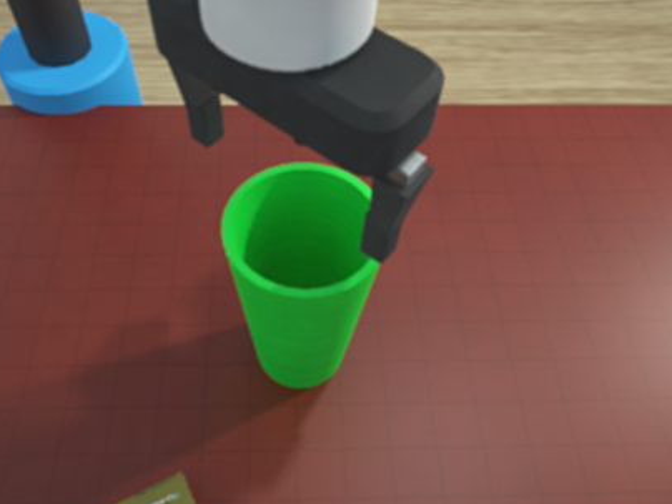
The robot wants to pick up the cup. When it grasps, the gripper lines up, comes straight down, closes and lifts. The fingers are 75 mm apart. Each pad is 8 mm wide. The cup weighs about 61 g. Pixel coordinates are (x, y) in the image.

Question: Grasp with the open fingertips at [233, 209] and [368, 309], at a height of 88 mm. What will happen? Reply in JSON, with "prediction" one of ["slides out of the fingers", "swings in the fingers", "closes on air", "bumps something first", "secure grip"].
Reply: {"prediction": "secure grip"}
